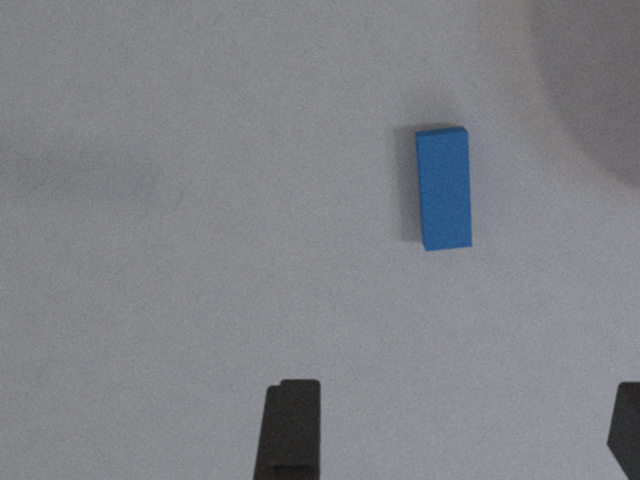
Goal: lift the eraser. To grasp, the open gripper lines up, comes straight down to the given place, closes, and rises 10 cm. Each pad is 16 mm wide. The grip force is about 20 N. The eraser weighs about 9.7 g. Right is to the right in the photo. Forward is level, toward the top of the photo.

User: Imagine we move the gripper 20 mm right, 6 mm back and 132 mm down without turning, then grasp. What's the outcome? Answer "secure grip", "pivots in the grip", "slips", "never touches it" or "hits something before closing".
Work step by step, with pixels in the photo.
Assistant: Open fingertips: (370, 238) and (528, 239)
Their height above the table: 17 mm
Way in: clear.
Between the pads: nothing. They close 6 mm short of it.
Answer: never touches it

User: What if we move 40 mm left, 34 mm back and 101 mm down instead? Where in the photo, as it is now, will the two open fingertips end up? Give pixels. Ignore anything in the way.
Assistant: (224, 329) and (393, 330)
